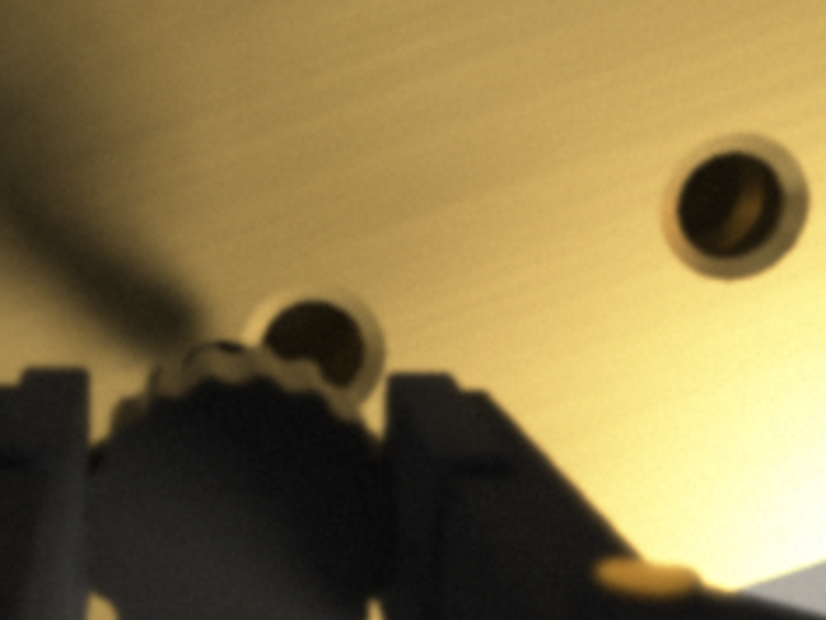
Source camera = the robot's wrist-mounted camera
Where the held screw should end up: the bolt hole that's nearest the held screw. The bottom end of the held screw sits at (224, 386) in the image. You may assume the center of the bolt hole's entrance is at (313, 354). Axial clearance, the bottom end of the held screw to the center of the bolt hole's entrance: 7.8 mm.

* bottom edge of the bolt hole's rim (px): (312, 406)
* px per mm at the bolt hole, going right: 9.7
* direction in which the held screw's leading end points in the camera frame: [0.01, -0.26, 0.97]
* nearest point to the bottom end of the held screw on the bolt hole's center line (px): (319, 371)
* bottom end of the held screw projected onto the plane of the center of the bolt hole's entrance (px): (222, 368)
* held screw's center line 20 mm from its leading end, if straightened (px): (231, 440)
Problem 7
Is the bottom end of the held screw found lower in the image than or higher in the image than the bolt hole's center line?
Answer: lower
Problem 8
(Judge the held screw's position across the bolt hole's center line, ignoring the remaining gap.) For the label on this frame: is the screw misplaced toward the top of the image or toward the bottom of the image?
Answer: Bottom
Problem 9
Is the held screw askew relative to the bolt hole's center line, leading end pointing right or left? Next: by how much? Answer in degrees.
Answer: 0 deg
